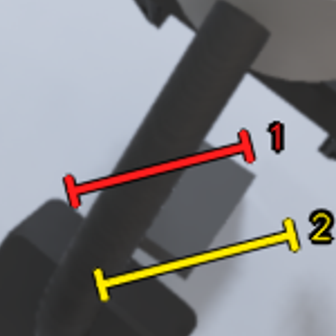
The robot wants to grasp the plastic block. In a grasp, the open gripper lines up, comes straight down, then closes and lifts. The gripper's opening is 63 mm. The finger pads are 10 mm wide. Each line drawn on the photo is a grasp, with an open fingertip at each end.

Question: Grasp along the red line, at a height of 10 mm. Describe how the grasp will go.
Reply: It slips out as the fingers close.
